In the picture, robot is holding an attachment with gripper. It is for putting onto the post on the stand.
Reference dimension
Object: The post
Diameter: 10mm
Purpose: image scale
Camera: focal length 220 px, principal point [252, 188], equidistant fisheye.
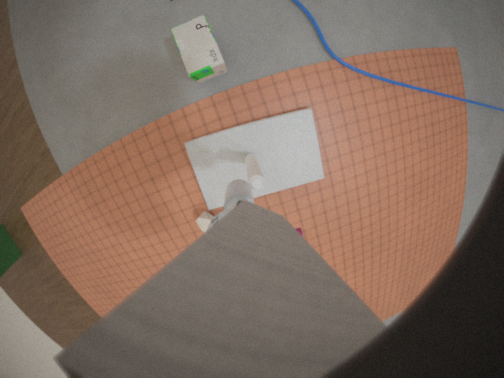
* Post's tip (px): [257, 184]
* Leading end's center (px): [238, 191]
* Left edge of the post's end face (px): [251, 184]
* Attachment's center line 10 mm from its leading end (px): [239, 198]
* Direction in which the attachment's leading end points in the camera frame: [-0.06, -0.37, 0.93]
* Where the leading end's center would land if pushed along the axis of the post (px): [238, 190]
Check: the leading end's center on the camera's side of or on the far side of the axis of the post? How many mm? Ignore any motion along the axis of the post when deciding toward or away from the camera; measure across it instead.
Far side, 2.6 mm
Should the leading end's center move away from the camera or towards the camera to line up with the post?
Towards
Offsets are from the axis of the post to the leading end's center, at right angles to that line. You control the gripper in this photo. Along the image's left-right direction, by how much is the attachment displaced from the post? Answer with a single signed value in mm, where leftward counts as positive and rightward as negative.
+11.0 mm
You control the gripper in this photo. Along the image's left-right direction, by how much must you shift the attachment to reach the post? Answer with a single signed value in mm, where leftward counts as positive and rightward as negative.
-11.0 mm
